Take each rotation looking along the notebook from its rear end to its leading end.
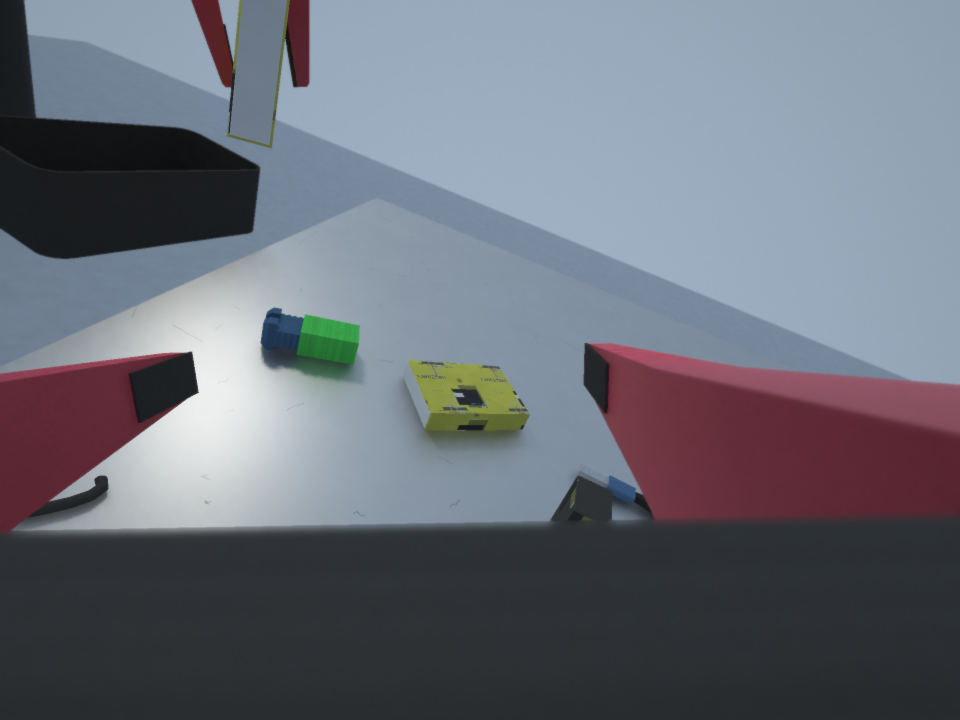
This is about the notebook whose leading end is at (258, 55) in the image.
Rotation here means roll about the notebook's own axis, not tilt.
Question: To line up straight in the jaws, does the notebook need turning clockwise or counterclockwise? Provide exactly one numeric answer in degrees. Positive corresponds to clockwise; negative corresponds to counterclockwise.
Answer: 18
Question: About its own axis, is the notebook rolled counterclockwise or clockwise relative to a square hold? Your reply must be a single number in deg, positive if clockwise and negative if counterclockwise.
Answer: -18
